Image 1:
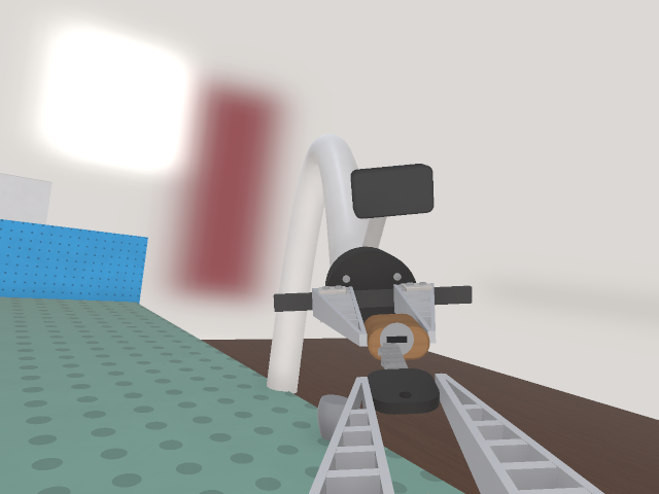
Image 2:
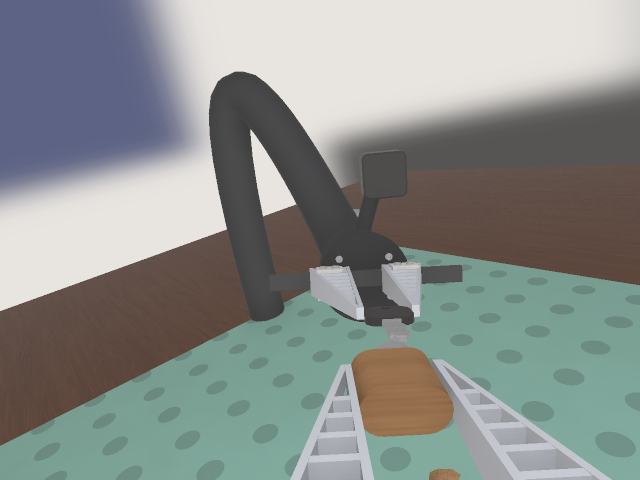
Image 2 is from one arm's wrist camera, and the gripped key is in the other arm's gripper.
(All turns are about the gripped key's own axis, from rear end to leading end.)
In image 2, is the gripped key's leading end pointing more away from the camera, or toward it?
toward
